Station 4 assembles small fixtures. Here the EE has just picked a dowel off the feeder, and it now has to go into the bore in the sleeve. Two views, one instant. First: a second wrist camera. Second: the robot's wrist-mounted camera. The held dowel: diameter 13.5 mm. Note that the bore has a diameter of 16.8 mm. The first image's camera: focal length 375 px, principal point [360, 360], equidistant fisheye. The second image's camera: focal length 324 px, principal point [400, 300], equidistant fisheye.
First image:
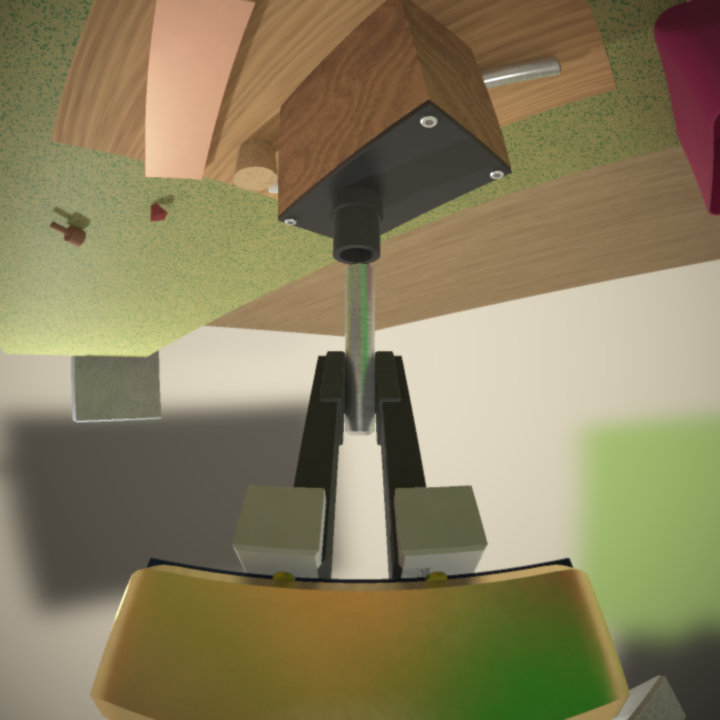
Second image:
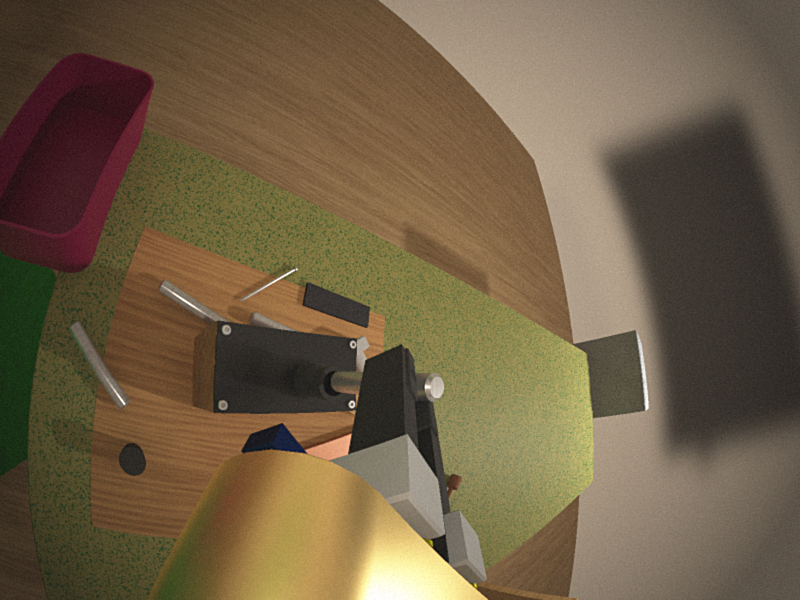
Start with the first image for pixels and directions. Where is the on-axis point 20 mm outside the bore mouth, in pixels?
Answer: [356, 293]
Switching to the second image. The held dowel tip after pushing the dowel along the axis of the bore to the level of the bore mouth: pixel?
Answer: [333, 381]
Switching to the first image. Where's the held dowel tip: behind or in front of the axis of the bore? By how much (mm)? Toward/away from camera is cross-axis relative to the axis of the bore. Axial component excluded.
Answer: 0.7 mm behind
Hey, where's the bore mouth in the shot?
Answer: [356, 255]
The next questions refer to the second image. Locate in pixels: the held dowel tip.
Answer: [338, 381]
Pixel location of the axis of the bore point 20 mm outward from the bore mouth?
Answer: [352, 385]
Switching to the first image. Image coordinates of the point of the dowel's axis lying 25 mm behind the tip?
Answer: [360, 315]
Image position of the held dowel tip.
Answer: [360, 265]
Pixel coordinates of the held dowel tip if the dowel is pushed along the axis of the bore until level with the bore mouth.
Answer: [360, 256]
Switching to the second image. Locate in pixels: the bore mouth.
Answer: [334, 383]
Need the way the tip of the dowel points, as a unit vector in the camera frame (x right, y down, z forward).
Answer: [-0.71, 0.15, 0.69]
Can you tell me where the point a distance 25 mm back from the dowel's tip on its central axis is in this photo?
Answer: [362, 383]
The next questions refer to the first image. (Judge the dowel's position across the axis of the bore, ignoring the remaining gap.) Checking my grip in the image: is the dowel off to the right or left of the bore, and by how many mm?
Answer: Right, 1.6 mm
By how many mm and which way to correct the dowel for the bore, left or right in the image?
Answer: 1.6 mm left
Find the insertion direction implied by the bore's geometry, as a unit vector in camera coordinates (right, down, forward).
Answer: [0.00, -0.99, 0.16]
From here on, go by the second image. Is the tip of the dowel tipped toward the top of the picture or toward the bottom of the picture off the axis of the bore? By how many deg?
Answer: 0°
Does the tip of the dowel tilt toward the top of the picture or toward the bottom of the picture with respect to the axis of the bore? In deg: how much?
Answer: 0°
